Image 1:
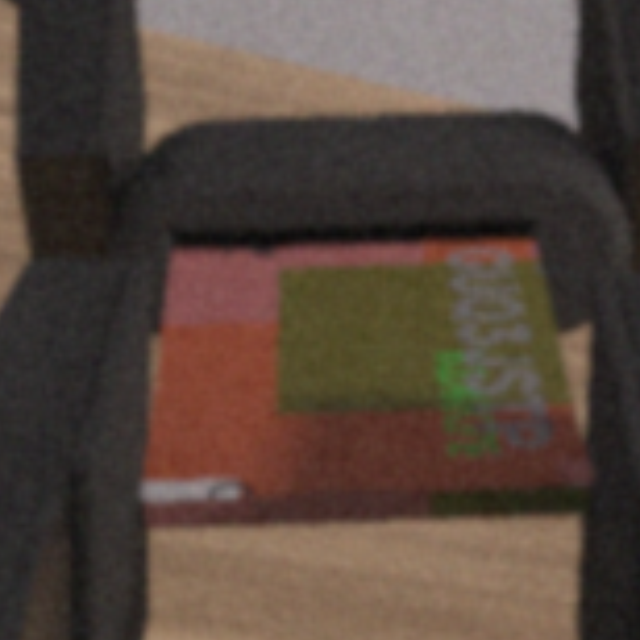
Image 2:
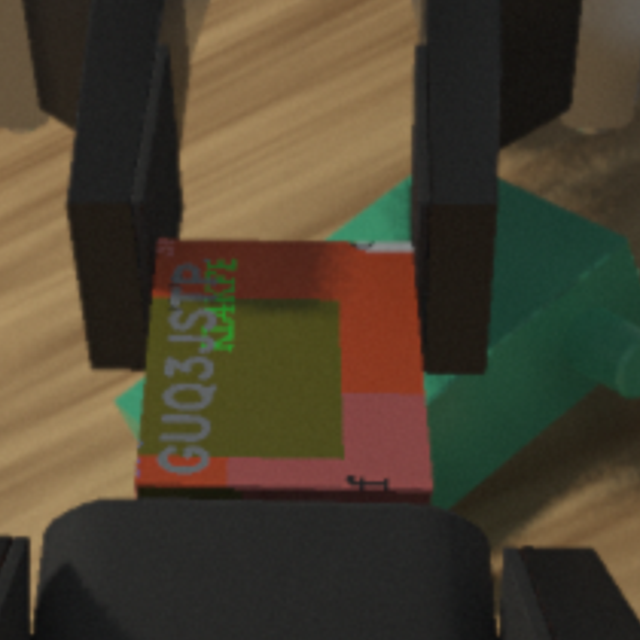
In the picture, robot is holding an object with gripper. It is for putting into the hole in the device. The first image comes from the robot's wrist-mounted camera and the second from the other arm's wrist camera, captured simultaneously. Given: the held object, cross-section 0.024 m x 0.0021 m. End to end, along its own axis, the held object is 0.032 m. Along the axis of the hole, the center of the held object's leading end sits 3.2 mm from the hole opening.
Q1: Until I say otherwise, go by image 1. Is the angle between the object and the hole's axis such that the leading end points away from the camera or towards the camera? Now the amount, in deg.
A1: Towards, 8°
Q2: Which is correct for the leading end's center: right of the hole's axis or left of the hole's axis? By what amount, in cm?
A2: Right, 0.01 cm
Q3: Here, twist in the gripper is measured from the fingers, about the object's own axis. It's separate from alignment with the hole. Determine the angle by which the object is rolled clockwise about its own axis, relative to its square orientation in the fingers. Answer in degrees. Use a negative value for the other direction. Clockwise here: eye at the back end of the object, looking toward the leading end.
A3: -3
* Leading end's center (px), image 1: (354, 259)
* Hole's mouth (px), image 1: (351, 247)
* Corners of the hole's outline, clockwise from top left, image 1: (169, 234), (530, 222), (531, 259), (171, 271)
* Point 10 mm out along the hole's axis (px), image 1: (353, 288)
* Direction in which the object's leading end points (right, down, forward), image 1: [-0.02, -0.25, 0.97]
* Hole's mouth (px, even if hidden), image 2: (284, 529)
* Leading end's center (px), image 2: (283, 496)
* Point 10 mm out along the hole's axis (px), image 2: (285, 428)
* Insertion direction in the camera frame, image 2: [-0.02, 0.75, -0.67]
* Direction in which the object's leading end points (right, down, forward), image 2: [-0.02, 0.64, -0.77]
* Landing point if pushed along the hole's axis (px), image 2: (282, 529)
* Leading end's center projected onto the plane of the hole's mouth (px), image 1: (353, 246)
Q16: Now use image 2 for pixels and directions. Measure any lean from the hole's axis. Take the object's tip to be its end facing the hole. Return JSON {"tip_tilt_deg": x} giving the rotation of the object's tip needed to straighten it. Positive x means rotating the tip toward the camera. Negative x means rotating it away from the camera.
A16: {"tip_tilt_deg": -8}
